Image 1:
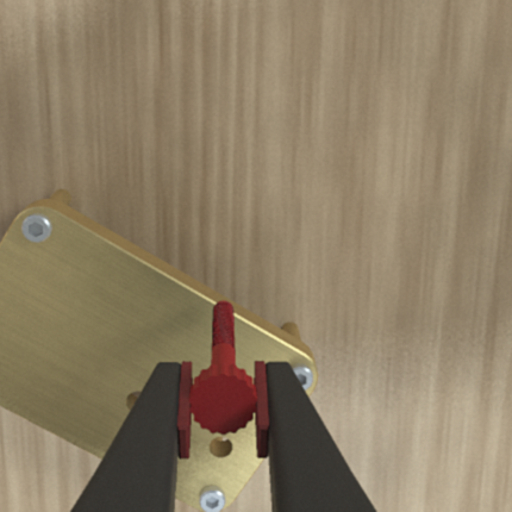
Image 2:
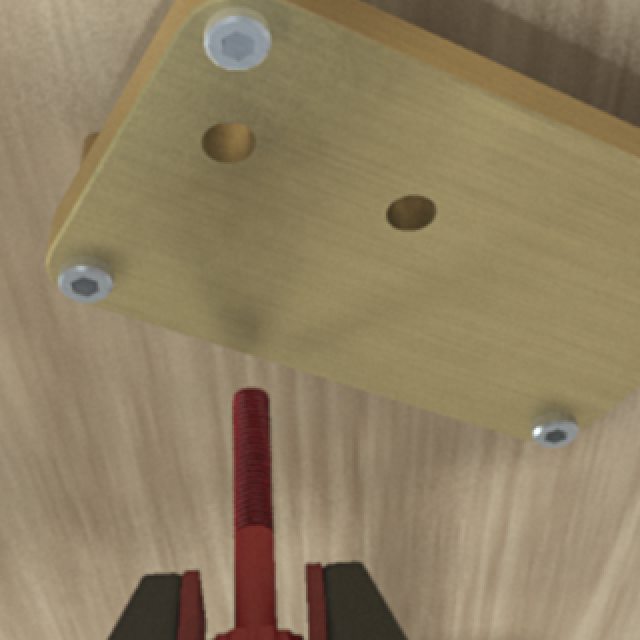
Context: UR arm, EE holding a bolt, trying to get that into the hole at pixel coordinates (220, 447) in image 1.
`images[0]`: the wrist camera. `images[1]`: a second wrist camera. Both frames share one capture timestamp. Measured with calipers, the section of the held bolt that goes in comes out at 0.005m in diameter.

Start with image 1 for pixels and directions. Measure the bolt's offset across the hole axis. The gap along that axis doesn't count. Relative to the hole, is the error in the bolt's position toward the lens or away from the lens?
Toward the lens
